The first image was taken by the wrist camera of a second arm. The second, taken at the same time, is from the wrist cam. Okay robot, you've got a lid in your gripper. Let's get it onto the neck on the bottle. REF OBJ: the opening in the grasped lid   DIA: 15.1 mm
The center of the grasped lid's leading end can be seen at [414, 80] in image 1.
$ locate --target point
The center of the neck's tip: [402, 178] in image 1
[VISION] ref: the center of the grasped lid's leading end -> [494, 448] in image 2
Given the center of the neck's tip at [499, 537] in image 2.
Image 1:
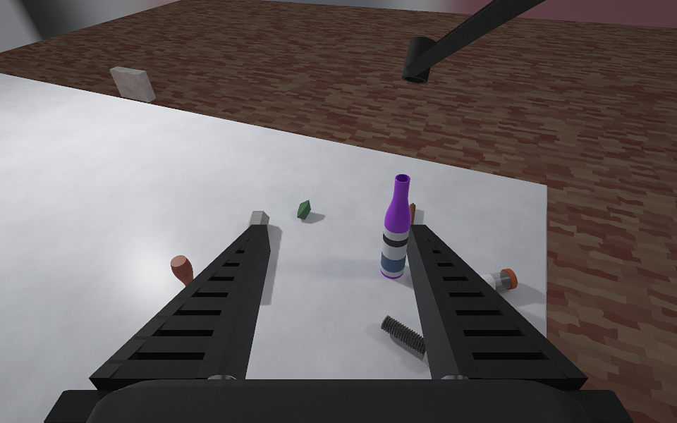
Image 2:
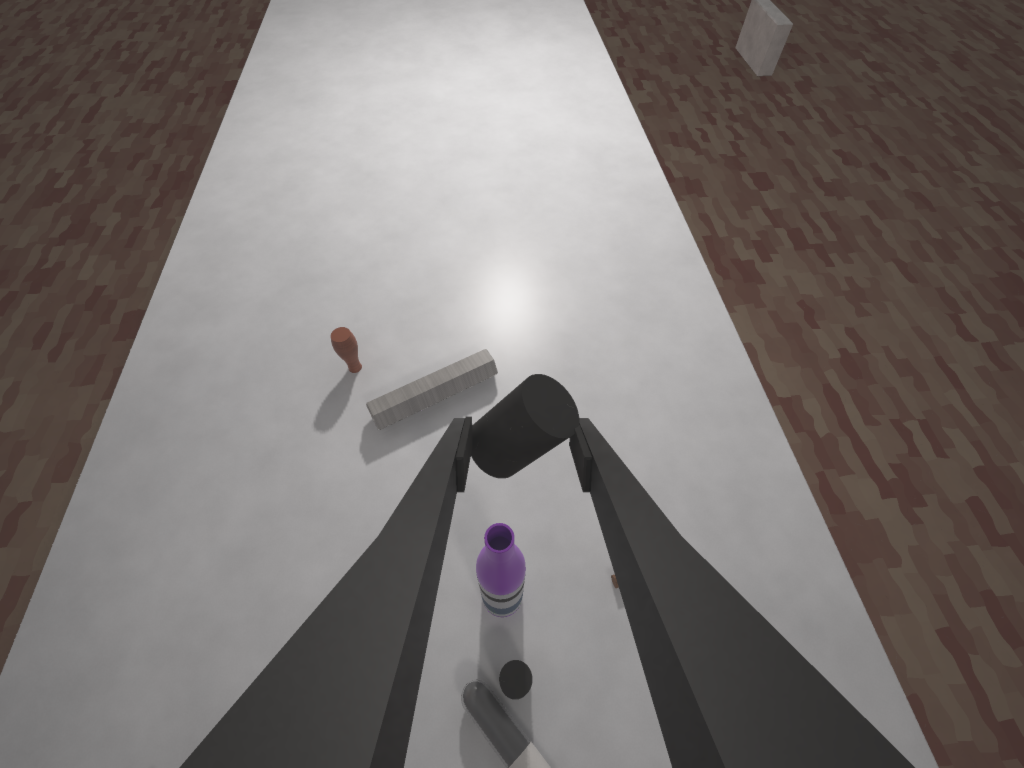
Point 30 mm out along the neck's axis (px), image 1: [405, 151]
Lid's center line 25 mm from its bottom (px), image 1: [422, 46]
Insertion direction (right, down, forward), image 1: [0.03, 0.75, 0.66]
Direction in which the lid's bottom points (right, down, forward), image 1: [-0.21, 0.97, 0.16]
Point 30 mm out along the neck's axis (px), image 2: [498, 516]
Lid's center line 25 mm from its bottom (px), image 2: [543, 410]
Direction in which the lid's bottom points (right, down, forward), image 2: [-0.57, 0.50, 0.65]
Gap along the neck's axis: 9.38 cm
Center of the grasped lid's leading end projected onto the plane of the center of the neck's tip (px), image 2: [499, 538]
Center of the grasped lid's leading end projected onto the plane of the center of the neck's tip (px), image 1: [402, 178]
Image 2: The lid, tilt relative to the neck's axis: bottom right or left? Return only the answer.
Left
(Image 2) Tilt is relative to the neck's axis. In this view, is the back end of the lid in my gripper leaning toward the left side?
No
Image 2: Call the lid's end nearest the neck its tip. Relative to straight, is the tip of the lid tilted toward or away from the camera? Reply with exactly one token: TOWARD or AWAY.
TOWARD
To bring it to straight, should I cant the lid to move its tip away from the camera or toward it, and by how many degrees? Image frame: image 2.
Tip away from the camera, 2°
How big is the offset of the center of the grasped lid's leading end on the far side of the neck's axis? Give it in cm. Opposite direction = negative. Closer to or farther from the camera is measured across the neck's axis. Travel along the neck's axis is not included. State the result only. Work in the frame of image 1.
-0.02
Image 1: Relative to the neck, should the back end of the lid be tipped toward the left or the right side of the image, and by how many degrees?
Toward the left side, 7 degrees
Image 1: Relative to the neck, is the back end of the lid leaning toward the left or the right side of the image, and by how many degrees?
Toward the right side, 7 degrees
